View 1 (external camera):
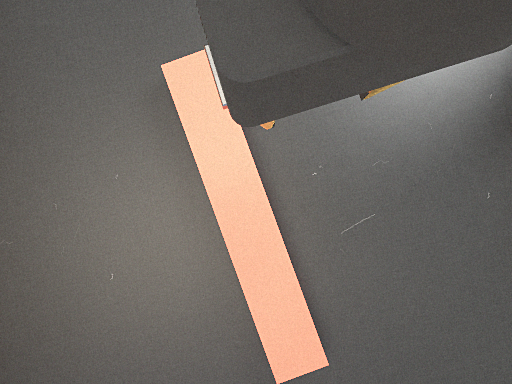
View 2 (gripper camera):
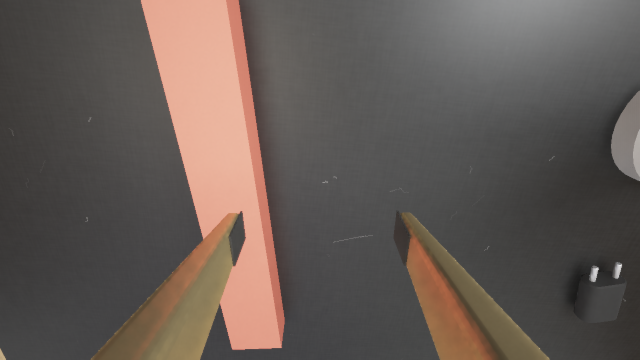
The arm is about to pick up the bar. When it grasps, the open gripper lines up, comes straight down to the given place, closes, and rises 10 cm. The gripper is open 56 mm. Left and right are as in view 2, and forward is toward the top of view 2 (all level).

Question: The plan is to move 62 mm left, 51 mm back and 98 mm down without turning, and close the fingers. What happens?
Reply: It's held firmly, and lifts cleanly.

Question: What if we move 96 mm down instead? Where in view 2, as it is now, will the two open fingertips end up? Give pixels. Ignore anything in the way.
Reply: (277, 144) and (361, 144)

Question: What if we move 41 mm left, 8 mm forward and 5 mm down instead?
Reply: (136, 199) and (285, 199)

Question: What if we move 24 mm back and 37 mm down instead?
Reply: (265, 224) and (373, 224)

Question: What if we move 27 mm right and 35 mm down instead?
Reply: (318, 184) and (435, 184)

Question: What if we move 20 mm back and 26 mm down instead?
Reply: (260, 230) and (378, 230)

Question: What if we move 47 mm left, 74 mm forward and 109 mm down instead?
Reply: (194, 18) and (288, 18)

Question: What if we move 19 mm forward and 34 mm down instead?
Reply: (257, 147) and (381, 147)
